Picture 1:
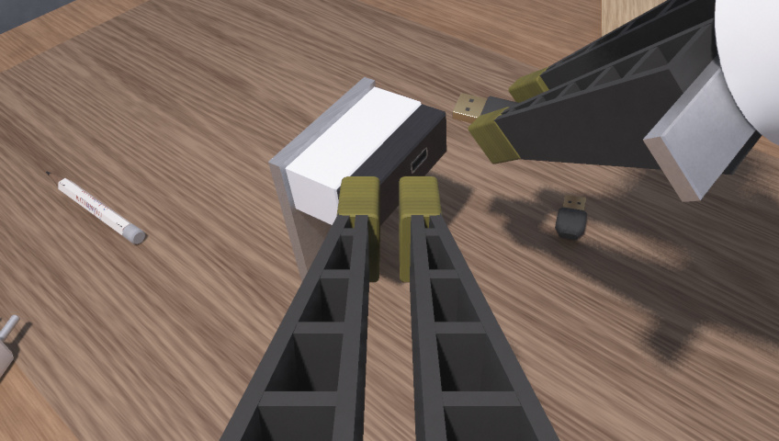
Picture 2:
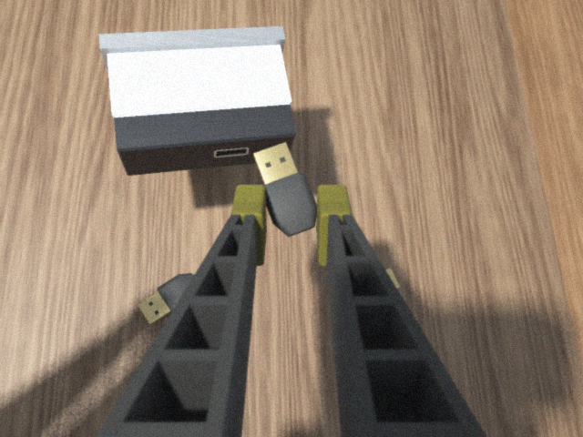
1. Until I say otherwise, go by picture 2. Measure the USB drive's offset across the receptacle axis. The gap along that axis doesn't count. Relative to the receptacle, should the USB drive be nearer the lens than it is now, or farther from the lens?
Farther
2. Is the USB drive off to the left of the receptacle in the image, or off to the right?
It's off to the right.
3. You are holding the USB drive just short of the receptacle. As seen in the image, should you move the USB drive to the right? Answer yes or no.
No
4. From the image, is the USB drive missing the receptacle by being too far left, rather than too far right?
No
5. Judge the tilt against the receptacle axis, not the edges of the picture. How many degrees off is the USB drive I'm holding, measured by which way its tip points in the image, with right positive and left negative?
-11°
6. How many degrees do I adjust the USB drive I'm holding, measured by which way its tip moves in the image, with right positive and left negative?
11°
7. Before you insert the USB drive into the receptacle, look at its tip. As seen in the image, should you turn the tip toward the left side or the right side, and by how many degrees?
The right side, 11 degrees
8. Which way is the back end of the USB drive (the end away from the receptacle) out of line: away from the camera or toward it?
Away from the camera
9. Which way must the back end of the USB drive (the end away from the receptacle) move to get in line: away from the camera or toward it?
Toward it
